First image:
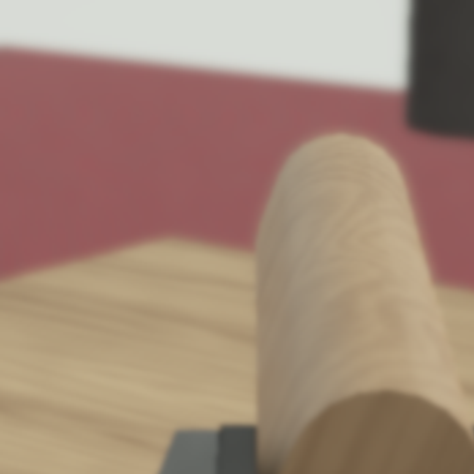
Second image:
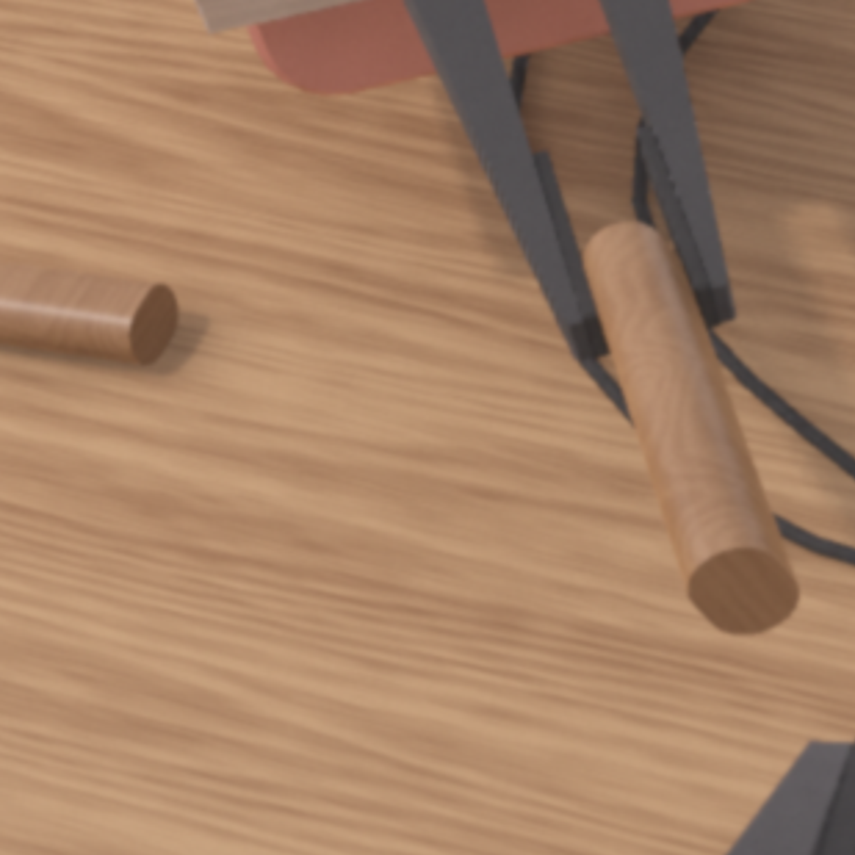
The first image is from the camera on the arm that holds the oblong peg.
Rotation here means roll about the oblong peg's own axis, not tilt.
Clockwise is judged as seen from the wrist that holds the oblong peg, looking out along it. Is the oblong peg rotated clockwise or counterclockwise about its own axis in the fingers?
Clockwise
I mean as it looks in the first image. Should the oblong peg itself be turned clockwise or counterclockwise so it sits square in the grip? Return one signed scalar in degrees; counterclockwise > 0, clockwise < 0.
19.9
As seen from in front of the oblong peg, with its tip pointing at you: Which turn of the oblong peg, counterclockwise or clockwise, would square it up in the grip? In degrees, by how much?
19.9° clockwise
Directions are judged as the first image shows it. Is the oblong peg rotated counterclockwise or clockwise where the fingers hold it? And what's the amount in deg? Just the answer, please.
19.9° clockwise
